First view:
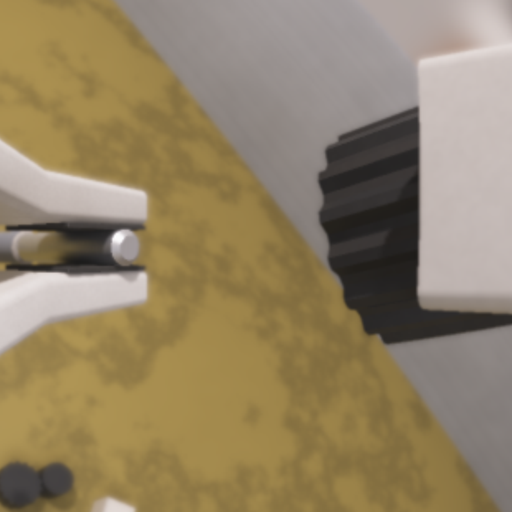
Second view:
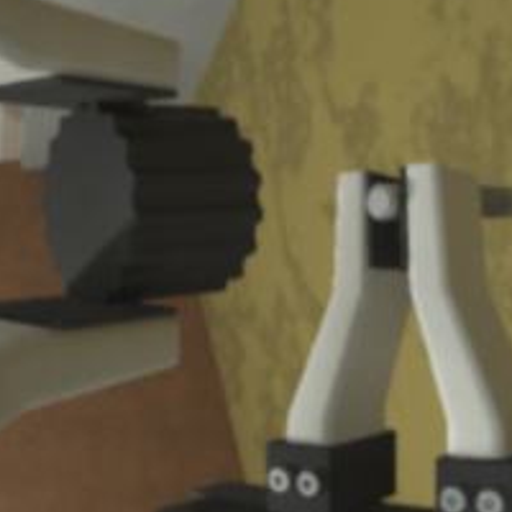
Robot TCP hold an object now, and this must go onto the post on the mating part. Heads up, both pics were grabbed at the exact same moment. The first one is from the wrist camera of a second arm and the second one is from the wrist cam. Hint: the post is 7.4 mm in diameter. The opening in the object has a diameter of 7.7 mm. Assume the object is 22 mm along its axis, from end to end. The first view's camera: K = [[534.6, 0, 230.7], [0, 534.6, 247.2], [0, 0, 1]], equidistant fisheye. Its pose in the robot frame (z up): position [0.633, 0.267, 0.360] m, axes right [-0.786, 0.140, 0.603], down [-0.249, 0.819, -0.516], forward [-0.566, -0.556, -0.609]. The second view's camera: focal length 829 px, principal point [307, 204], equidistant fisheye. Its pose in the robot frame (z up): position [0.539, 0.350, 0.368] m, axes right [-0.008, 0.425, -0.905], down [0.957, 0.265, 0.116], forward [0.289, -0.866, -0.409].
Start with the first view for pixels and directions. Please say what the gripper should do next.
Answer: Tilt the object's back end 12° down in the image, pivoting on its leading end. Move the object 1.5 mm down in the image. Then slide it straight on.
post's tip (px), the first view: [129, 247]
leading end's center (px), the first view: [377, 237]
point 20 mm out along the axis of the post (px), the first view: [201, 247]
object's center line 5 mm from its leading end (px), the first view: [409, 228]
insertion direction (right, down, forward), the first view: [-0.76, 0.00, 0.65]
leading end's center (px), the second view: [204, 199]
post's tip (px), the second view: [379, 201]
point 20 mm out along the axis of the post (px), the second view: [327, 201]
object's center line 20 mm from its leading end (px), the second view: [93, 203]
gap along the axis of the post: 53.2 mm
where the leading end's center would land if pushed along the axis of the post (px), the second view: [373, 201]
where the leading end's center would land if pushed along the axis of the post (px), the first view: [130, 240]
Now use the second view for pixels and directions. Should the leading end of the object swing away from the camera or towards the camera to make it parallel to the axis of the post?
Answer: away
